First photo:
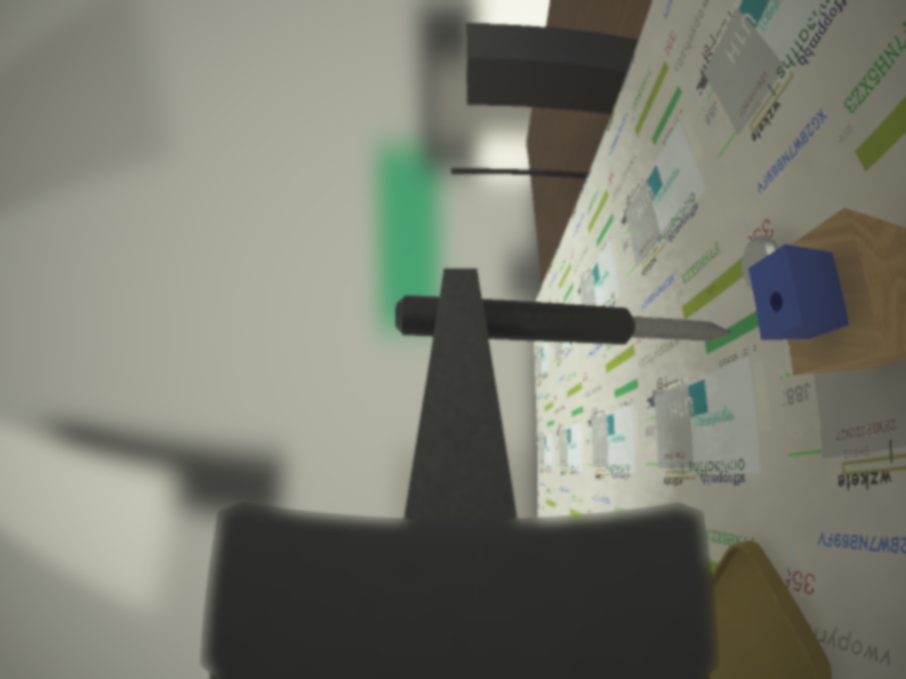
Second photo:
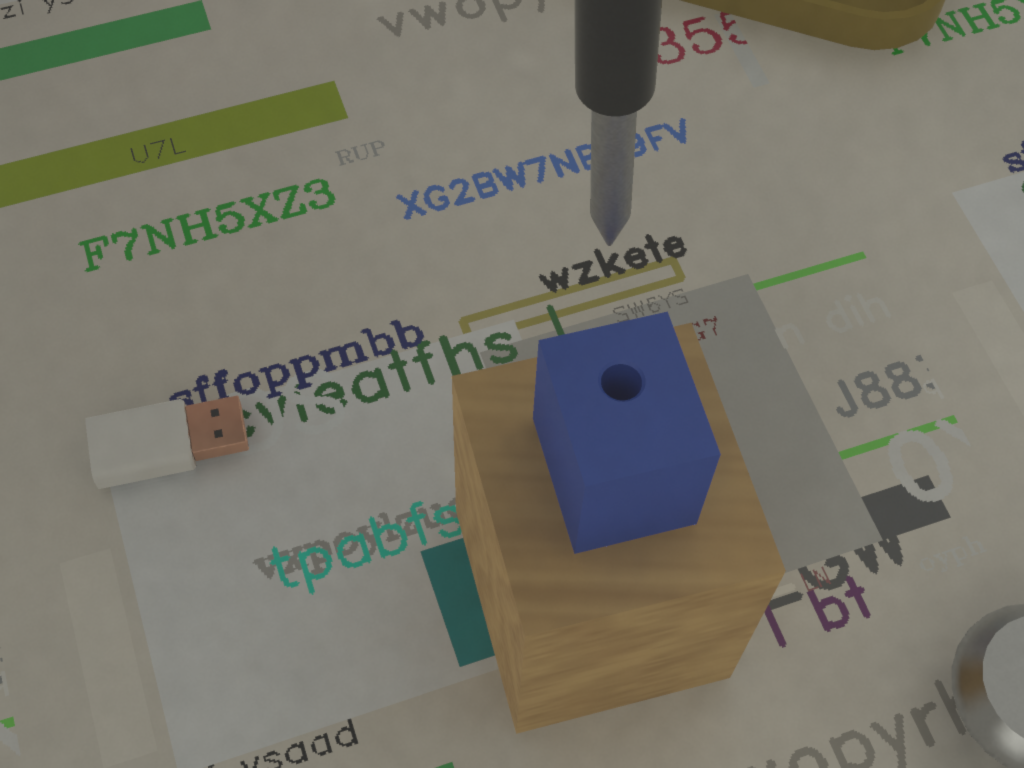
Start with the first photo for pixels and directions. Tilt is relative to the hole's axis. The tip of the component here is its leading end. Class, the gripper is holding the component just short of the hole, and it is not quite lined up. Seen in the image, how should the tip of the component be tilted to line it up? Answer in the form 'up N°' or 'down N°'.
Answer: up 3°

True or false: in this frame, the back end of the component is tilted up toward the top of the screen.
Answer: True

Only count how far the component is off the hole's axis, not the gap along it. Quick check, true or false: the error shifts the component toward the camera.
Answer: True

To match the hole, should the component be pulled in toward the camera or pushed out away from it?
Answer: Pushed out

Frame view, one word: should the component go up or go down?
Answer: up

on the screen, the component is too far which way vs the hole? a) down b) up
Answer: a

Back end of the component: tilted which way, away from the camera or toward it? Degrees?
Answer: Toward the camera, 4°

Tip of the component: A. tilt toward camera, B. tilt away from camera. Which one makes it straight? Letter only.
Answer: A

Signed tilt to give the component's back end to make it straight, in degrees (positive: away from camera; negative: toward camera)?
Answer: +4°
